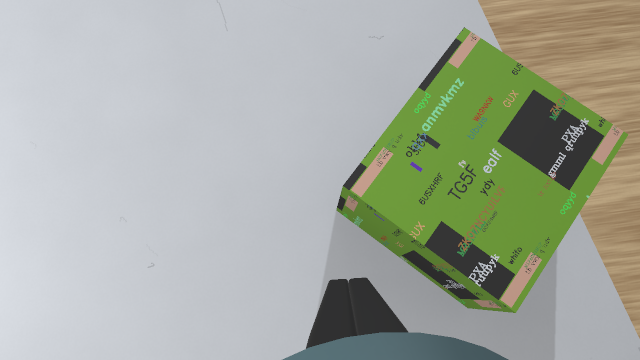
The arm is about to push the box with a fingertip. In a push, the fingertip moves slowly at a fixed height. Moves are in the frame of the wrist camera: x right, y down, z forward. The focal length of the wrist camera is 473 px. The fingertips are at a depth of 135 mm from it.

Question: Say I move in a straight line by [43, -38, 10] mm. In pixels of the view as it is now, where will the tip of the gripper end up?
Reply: [488, 157]

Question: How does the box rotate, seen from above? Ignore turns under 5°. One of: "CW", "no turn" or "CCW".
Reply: no turn

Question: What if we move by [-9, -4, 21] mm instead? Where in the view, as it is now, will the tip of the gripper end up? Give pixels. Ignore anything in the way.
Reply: [318, 263]

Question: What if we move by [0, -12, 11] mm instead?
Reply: [346, 241]

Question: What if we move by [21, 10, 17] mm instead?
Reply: [409, 308]

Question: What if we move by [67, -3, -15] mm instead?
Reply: [615, 293]

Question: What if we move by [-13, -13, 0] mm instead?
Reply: [302, 242]

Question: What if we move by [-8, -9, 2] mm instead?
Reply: [321, 256]

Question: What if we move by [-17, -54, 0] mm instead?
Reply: [290, 99]
